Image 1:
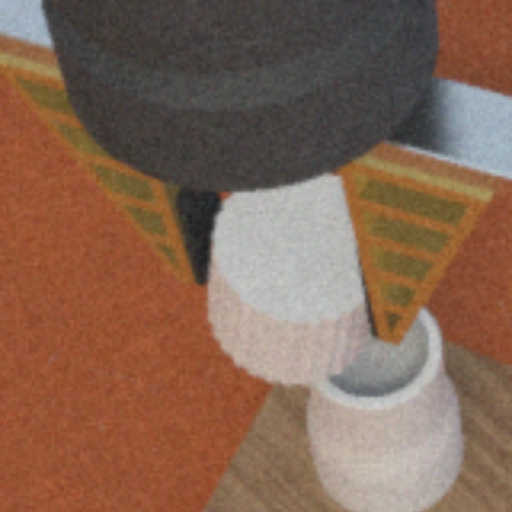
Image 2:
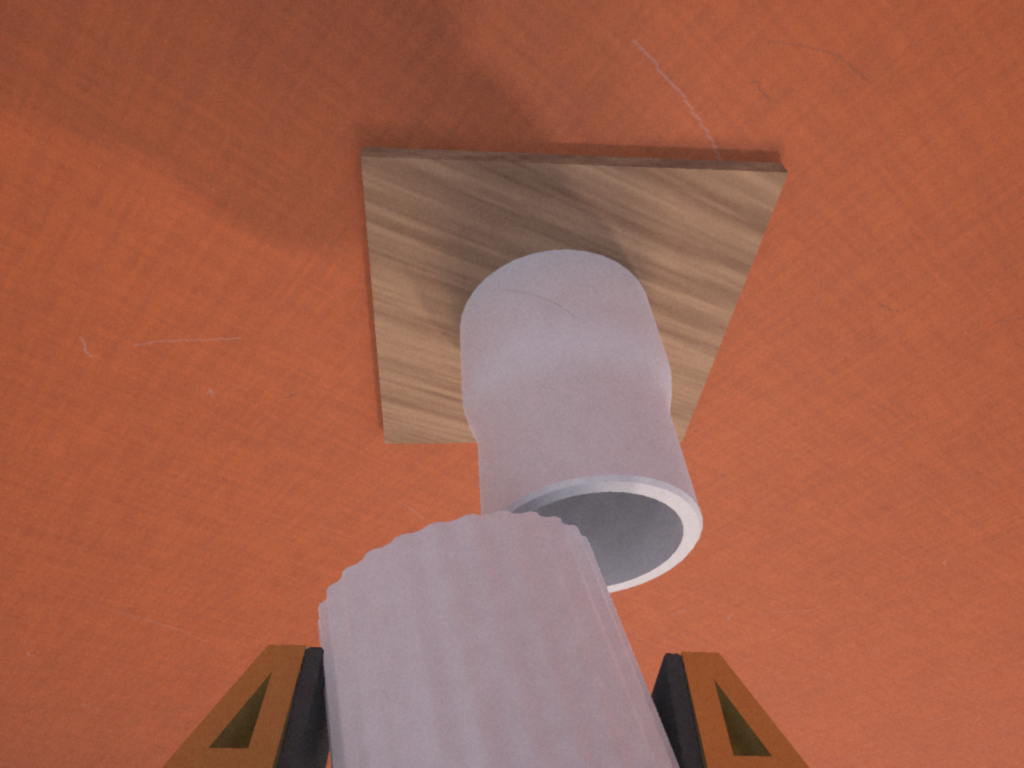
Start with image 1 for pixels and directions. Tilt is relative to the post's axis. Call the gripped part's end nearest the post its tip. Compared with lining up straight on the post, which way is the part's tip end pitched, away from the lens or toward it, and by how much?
Away from the lens, 7°
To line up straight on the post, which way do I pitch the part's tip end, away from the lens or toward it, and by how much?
Toward the lens, 7°
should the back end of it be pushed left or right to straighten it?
left
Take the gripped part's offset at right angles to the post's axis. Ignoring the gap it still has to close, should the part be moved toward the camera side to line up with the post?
Yes
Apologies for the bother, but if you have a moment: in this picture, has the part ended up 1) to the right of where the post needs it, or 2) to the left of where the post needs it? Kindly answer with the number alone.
2
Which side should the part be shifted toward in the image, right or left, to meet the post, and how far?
Right, 16.0 mm
